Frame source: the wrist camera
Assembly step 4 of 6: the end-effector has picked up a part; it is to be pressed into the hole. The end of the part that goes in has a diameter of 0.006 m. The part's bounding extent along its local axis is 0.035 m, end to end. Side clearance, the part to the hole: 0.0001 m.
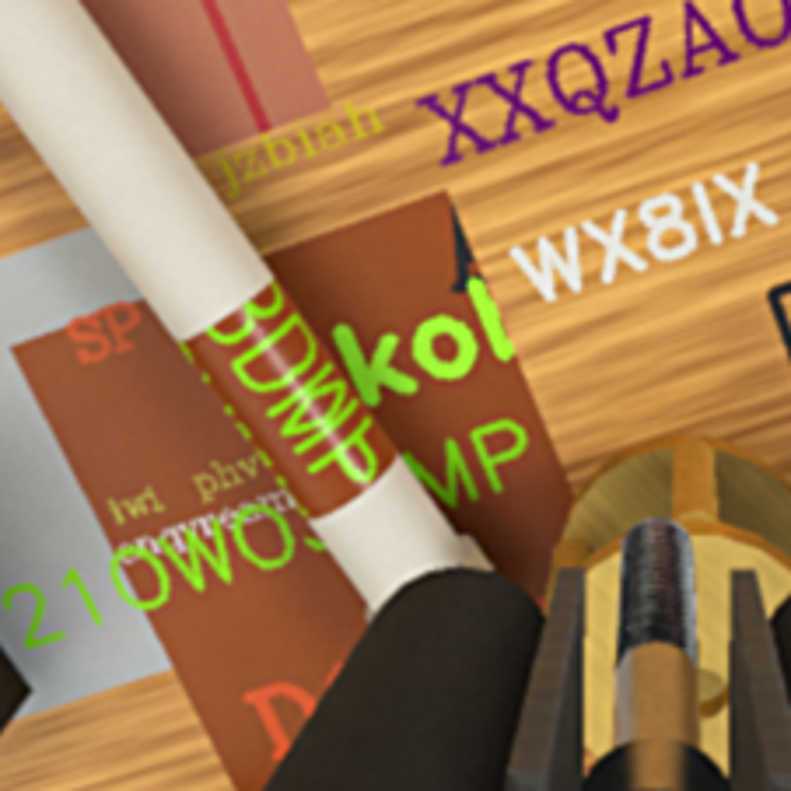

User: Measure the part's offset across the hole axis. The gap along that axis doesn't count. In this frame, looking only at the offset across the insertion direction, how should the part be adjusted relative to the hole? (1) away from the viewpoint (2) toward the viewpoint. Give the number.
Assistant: 1
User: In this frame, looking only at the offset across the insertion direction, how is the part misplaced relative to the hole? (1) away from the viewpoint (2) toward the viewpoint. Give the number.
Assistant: 2
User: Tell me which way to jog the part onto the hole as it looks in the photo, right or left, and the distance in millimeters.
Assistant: Right, 3.6 millimeters
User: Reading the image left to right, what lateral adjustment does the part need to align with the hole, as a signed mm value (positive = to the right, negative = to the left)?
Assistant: +3.6 mm
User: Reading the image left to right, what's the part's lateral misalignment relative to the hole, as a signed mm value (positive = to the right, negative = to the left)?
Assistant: -3.6 mm
